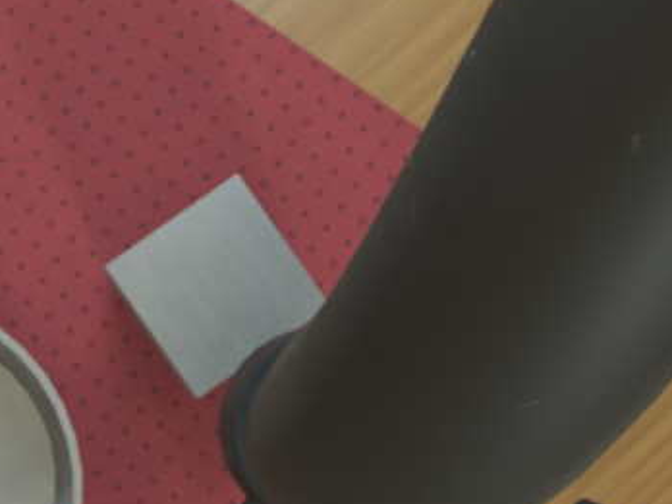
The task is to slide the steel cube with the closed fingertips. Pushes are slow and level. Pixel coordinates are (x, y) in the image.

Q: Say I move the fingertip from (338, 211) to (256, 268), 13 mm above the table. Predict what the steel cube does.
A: It slides along with almost no turn.
